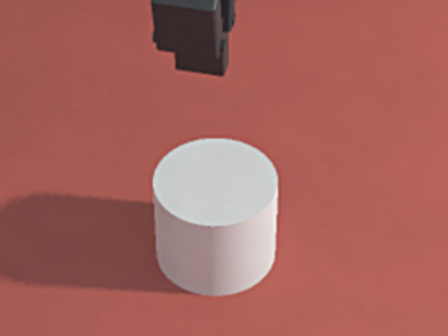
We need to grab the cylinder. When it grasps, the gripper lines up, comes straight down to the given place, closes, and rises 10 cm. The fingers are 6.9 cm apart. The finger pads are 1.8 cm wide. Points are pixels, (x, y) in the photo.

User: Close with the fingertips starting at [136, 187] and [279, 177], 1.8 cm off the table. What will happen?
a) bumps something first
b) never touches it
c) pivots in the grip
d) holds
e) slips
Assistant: e
